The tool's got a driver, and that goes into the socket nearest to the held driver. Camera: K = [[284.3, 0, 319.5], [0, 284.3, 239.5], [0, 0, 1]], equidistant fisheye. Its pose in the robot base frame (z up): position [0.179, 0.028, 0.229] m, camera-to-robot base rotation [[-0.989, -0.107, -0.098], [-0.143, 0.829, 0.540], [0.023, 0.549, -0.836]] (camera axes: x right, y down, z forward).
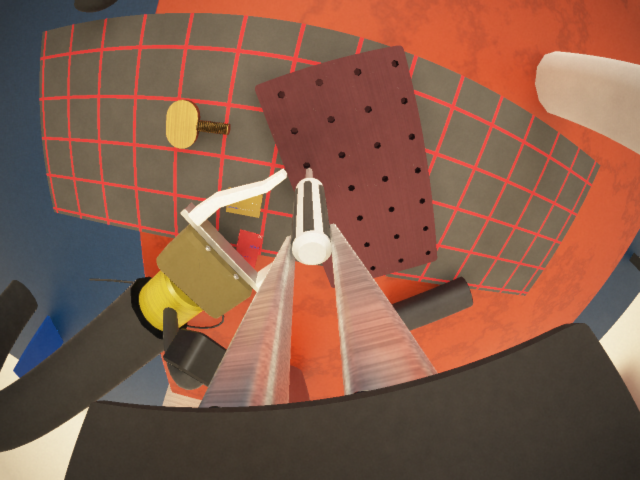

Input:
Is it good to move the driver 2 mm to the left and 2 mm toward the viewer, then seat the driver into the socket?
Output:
No. Turn the driver 16° anticlockwise, as seen from its back end. Then make that move, and guide it straight in.
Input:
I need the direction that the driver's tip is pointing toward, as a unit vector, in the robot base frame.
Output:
[0.03, -0.02, -1.00]
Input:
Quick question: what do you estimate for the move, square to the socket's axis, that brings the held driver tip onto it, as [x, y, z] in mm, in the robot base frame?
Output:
[2.3, -2.2, 0.0]
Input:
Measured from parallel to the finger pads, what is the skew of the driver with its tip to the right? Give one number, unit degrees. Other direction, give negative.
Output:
-1
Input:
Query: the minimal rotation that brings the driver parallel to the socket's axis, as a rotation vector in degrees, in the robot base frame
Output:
[1, 2, 0]
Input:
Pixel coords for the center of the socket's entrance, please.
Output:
x=306, y=165
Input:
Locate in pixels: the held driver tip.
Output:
x=309, y=170
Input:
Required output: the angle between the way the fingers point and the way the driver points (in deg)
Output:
2°
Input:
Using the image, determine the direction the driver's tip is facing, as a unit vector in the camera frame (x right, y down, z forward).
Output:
[-0.05, -0.57, 0.82]
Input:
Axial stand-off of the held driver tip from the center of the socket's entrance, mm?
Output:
Hard to tell from this far: roughly 0 to 15 mm. A closer look would settle it.
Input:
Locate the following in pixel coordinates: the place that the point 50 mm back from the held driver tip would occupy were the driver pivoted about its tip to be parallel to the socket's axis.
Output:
x=308, y=197
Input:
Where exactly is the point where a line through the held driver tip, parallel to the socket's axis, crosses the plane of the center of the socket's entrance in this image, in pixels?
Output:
x=309, y=168
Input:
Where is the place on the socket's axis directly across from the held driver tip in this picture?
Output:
x=306, y=168
